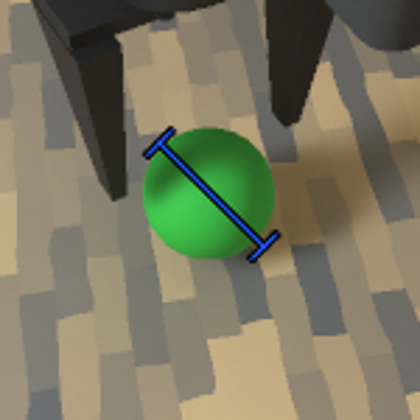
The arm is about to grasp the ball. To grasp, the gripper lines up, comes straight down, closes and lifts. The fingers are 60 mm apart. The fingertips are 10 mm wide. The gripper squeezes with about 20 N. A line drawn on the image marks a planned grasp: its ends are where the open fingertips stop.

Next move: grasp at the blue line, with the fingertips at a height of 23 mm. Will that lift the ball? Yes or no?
Yes
